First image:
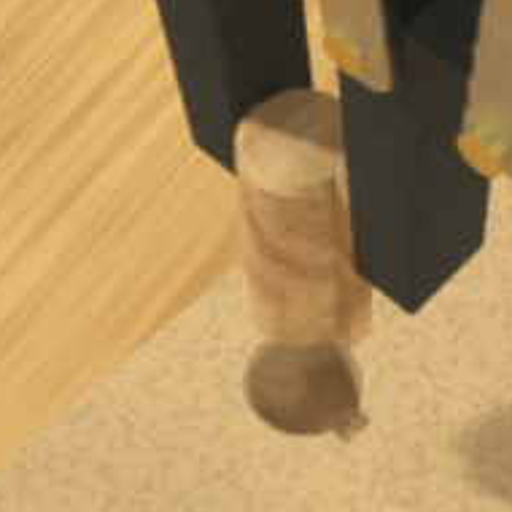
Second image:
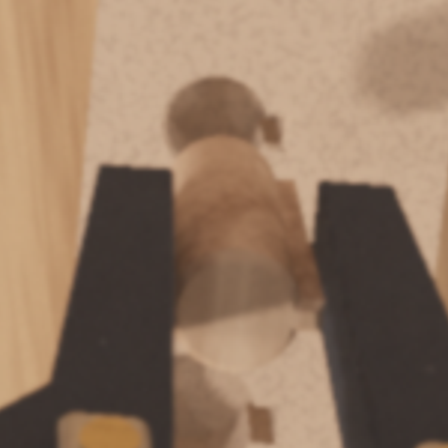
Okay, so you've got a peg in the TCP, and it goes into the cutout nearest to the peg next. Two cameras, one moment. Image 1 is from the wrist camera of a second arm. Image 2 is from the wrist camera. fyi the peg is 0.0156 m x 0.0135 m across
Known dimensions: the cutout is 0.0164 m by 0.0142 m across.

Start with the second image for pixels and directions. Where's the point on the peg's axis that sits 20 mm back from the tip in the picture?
(229, 260)
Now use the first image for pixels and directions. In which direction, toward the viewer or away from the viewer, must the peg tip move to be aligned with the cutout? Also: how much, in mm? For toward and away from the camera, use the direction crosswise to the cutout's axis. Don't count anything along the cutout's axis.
toward, 0.1 mm
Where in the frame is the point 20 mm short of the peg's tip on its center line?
(301, 201)
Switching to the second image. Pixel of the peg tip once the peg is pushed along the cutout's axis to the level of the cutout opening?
(215, 126)
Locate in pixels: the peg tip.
(221, 184)
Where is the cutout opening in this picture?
(217, 126)
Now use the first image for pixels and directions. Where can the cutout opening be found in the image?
(306, 381)
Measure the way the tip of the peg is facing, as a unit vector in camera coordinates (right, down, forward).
[0.05, 0.48, 0.88]
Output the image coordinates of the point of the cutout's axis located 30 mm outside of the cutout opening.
(305, 250)
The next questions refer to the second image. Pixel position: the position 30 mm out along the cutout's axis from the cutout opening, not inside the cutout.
(228, 221)
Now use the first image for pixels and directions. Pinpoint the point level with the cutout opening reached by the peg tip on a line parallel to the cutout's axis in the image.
(303, 380)
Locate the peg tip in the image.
(302, 298)
